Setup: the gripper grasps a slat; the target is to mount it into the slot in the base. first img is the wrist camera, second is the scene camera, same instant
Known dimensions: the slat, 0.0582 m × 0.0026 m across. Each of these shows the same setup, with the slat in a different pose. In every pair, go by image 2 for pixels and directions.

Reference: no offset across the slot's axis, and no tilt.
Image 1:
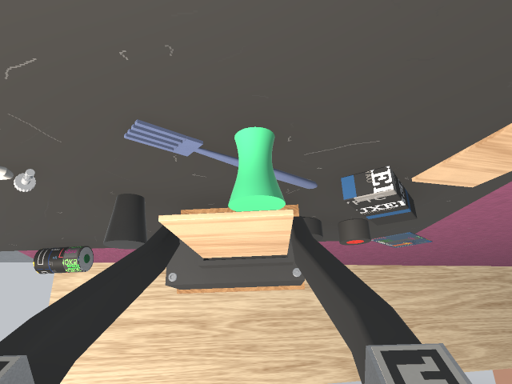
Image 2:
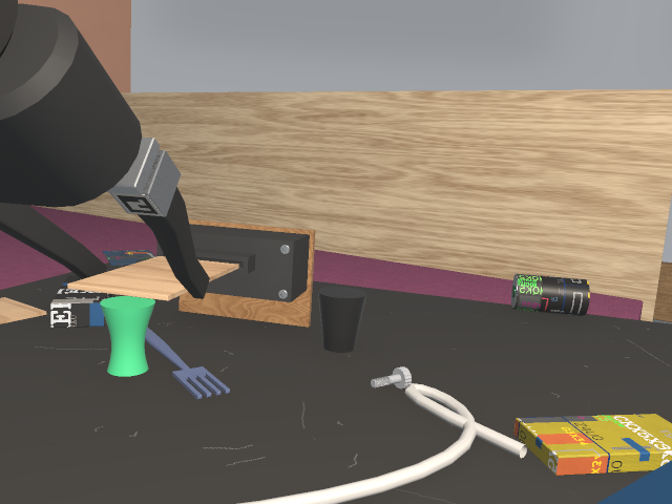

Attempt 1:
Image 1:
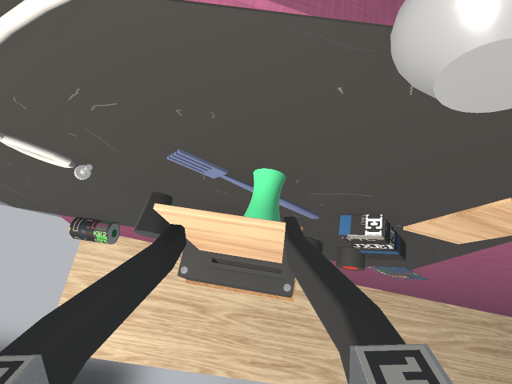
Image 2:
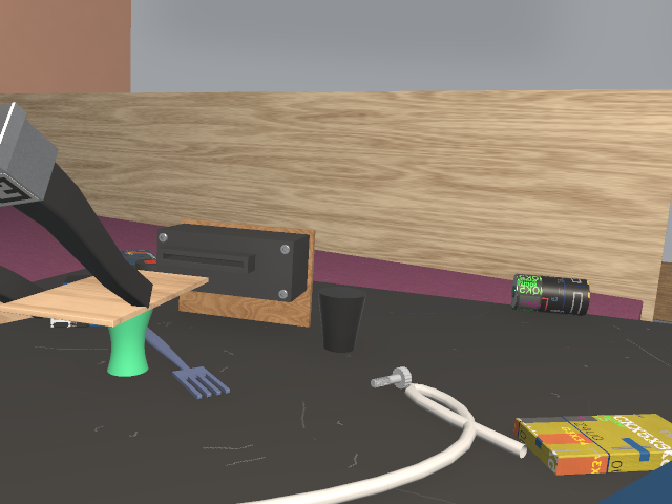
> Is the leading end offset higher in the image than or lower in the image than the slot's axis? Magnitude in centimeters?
Higher, 0.01 cm
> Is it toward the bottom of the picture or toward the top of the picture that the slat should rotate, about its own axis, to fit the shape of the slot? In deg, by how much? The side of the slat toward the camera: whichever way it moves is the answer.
0.0°
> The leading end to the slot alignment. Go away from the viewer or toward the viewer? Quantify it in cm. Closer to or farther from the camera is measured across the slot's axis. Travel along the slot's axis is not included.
Away, 0.01 cm
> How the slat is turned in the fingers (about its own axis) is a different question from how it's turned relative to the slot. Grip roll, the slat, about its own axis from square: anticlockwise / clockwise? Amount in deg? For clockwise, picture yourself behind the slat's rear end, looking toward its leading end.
Clockwise, 11.4°

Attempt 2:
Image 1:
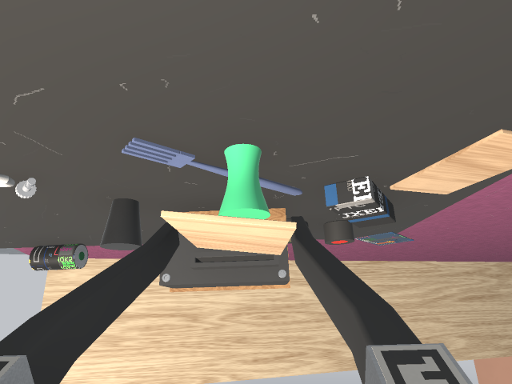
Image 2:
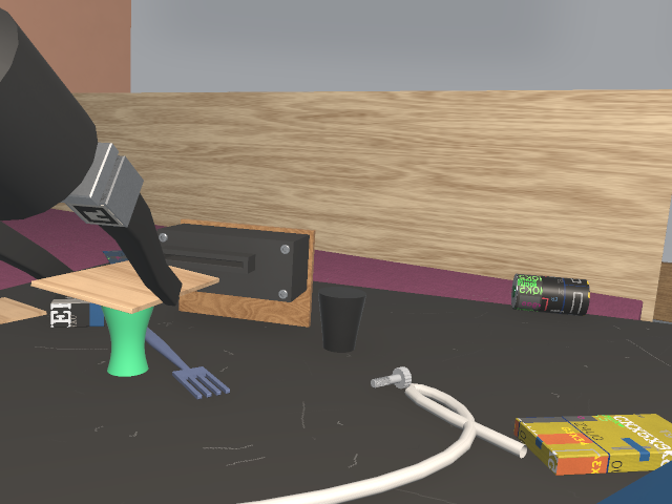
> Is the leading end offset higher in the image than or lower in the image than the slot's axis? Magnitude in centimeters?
Lower, 0.04 cm
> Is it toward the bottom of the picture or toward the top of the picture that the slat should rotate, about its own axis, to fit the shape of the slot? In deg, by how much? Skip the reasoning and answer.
Up, 6.9°
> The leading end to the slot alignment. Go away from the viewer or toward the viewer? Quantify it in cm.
Toward, 0.59 cm
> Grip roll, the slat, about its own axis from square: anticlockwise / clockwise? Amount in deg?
Clockwise, 7.0°

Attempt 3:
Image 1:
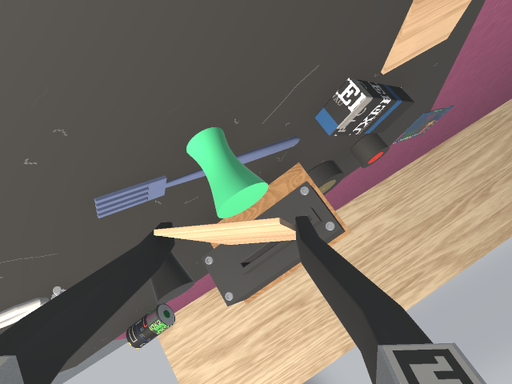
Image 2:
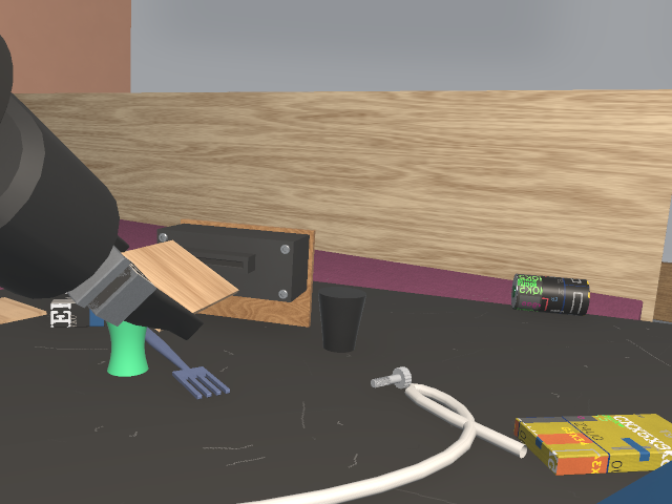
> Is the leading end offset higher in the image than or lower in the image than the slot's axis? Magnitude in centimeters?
Lower, 0.42 cm
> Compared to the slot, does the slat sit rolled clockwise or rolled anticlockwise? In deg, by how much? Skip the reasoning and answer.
Clockwise, 29.8°
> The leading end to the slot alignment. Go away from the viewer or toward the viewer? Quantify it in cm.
Away, 0.15 cm
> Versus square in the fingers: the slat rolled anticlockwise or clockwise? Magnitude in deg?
Anticlockwise, 1.0°

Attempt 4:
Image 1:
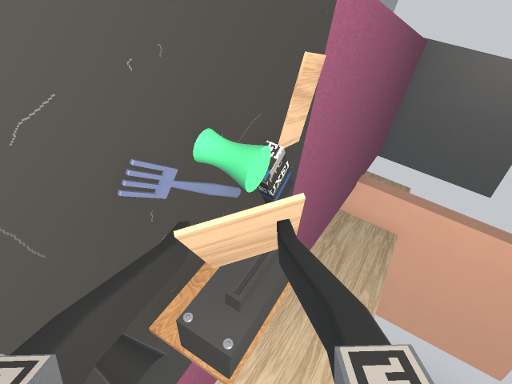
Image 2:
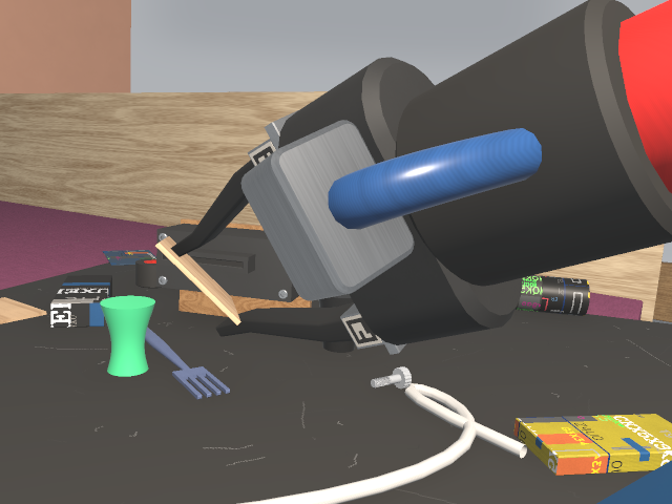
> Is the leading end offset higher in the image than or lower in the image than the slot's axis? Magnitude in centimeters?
Lower, 0.43 cm
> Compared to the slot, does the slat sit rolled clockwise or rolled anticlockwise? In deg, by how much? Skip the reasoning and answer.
Clockwise, 42.6°
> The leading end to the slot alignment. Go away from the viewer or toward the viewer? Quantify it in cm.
Away, 0.02 cm
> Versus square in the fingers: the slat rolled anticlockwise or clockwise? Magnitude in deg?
Anticlockwise, 14.6°

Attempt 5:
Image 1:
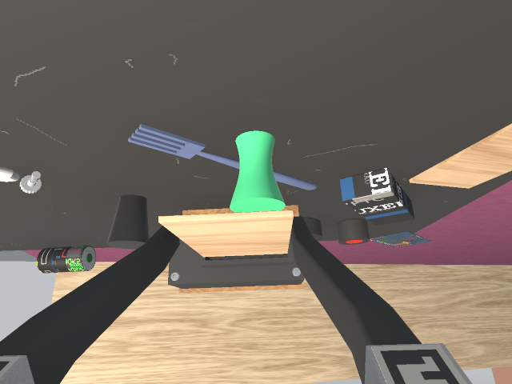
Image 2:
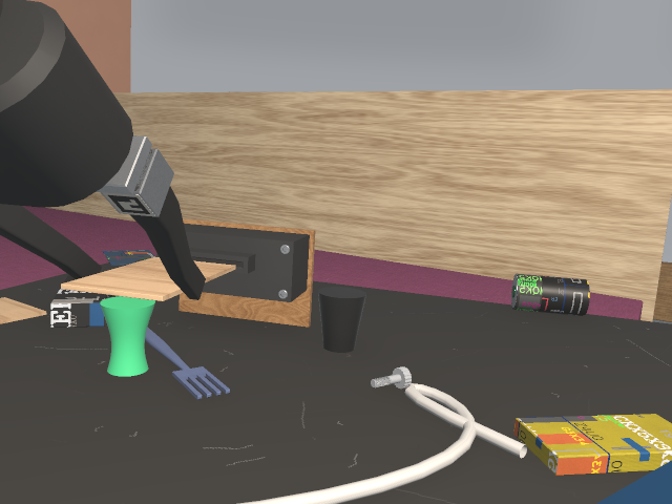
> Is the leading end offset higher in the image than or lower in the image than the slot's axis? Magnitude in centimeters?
Higher, 0.02 cm
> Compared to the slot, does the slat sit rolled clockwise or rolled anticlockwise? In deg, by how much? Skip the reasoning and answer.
0.0°
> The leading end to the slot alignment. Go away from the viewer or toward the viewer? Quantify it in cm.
0.00 cm
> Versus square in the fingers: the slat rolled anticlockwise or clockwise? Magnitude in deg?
0.0°
